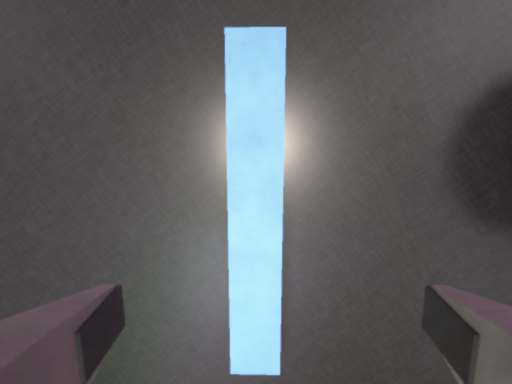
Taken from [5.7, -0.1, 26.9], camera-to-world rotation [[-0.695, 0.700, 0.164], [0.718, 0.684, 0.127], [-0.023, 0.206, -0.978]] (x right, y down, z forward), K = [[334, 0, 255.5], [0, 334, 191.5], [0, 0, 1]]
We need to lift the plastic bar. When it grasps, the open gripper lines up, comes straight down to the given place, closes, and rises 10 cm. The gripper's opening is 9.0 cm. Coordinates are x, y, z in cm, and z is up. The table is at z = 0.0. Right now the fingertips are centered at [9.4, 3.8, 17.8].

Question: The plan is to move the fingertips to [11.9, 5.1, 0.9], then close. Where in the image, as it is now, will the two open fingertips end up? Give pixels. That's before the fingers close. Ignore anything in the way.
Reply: [200, 224] and [311, 223]

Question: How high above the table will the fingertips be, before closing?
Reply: 0.9 cm

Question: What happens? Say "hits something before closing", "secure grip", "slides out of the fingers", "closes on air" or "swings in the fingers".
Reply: secure grip

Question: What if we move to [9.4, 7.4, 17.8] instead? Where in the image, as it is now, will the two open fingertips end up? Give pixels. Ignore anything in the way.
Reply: [211, 378] and [498, 380]

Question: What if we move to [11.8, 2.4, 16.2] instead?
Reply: [69, 299] and [322, 300]

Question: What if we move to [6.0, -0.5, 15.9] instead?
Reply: [111, 122] and [389, 120]

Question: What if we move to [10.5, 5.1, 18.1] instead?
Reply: [128, 361] and [427, 364]
